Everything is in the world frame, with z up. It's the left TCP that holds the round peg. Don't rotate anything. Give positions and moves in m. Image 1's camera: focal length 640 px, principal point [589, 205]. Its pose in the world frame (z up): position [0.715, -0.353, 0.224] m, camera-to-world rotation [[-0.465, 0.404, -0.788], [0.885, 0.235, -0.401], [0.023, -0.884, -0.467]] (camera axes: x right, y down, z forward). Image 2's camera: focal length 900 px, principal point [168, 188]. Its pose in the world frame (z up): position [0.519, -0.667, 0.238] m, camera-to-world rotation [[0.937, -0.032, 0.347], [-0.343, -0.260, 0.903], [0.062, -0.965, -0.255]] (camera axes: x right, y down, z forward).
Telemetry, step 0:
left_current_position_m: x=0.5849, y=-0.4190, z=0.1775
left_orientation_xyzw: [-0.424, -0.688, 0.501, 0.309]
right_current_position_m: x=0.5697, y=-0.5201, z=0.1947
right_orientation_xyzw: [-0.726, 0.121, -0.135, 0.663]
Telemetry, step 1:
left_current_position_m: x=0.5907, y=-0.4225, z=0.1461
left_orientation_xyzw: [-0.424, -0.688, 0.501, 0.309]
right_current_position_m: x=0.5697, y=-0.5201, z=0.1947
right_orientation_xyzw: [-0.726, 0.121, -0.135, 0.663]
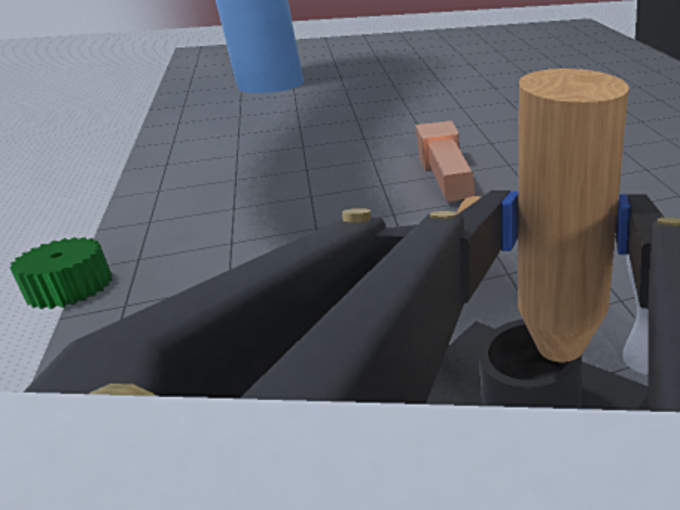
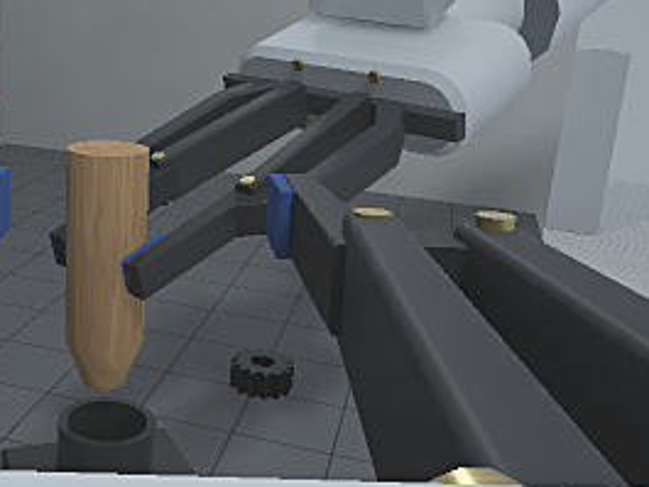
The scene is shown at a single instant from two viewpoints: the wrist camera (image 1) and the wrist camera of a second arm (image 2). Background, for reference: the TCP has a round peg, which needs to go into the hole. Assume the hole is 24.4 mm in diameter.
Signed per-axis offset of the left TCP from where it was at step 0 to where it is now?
x=0.0058, y=-0.0035, z=-0.0314

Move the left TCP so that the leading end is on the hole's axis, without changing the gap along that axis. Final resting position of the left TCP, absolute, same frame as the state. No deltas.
x=0.5890, y=-0.4336, z=0.1461
